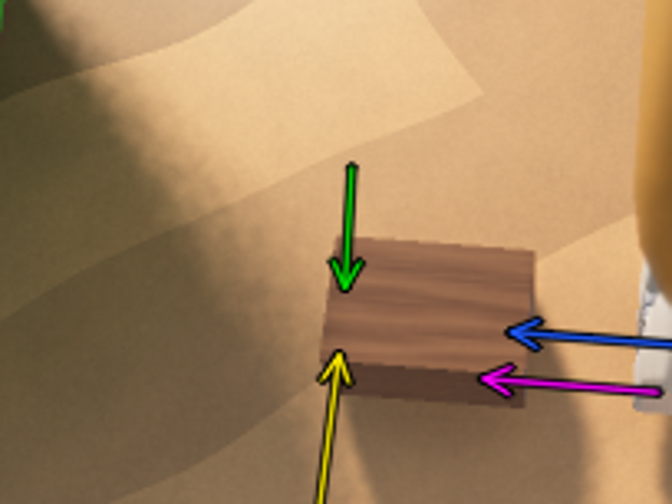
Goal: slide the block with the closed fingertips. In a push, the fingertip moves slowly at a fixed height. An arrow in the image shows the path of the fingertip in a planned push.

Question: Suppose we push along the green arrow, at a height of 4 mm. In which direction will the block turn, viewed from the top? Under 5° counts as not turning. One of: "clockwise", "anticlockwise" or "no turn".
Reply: anticlockwise
